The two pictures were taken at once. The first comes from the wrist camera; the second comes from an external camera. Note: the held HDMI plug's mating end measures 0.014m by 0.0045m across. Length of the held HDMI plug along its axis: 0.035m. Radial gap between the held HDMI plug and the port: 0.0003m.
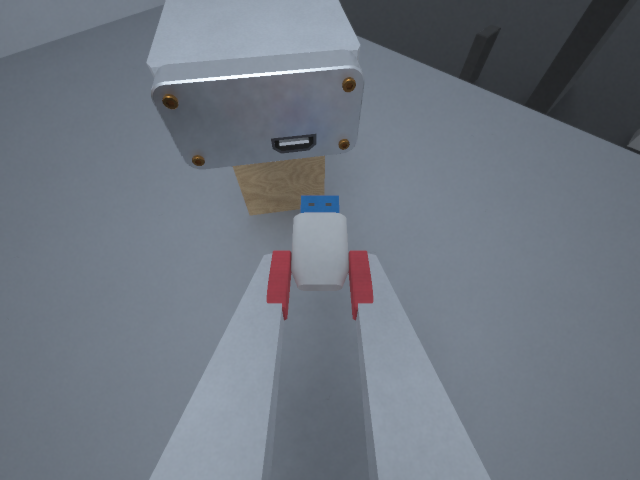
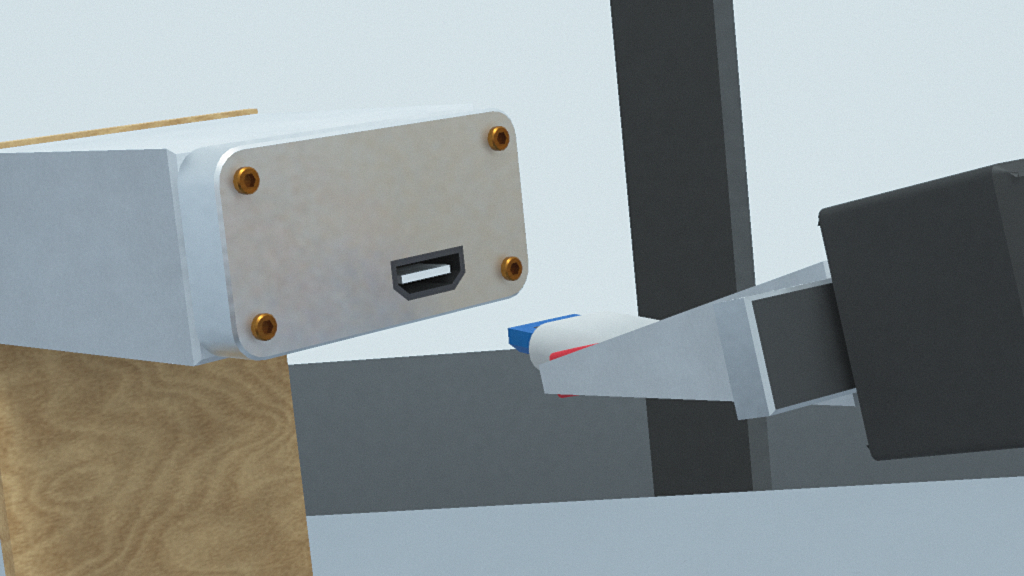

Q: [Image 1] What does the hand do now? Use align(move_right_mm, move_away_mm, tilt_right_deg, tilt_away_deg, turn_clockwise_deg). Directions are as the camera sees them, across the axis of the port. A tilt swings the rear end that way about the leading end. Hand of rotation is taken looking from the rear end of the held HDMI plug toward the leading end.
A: align(-5.6, -11.3, 9, -1, 0)
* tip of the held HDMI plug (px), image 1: (320, 198)
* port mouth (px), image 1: (294, 144)
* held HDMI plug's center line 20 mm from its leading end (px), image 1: (320, 245)
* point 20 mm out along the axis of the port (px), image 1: (301, 182)
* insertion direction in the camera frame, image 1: [-0.16, -0.84, 0.53]
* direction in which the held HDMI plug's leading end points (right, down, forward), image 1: [0.00, -0.87, 0.50]
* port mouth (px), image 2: (429, 274)
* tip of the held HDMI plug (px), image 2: (541, 333)
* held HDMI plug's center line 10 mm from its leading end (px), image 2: (577, 341)
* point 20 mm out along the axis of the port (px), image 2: (510, 278)
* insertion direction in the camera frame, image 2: [-0.70, -0.04, 0.71]
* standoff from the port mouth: 19 mm
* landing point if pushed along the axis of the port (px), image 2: (463, 327)
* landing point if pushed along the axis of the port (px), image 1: (312, 163)
